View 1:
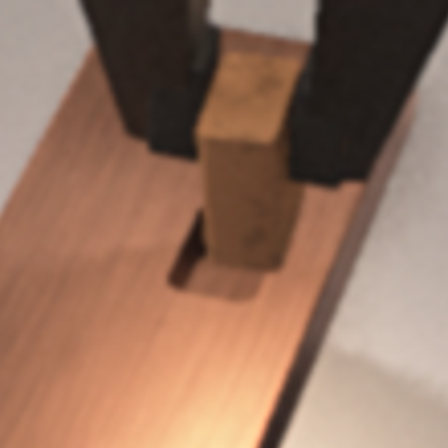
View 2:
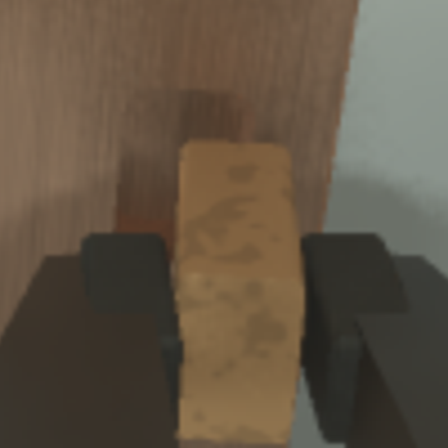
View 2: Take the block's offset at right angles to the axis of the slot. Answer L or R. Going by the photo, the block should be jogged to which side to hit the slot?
L
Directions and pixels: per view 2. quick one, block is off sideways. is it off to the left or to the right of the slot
to the right
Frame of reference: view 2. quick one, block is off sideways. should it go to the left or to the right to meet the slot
to the left
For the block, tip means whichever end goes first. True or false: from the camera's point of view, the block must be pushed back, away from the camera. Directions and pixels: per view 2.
False
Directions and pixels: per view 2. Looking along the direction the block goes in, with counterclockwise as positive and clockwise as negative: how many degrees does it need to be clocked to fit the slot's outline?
-3.2°
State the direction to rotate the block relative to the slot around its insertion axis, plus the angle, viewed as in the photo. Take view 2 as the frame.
clockwise, 3.2°
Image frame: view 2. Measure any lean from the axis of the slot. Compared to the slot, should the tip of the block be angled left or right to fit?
Left.
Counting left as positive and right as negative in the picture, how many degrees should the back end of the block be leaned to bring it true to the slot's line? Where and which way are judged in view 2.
-4.0°
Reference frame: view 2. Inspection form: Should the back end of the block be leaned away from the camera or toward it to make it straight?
The back end should be leaned 3.4° toward the camera.
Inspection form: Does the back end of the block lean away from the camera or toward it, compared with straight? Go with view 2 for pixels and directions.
The back end leans 3.4° away from the camera.
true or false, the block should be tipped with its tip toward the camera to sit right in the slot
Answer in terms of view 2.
false
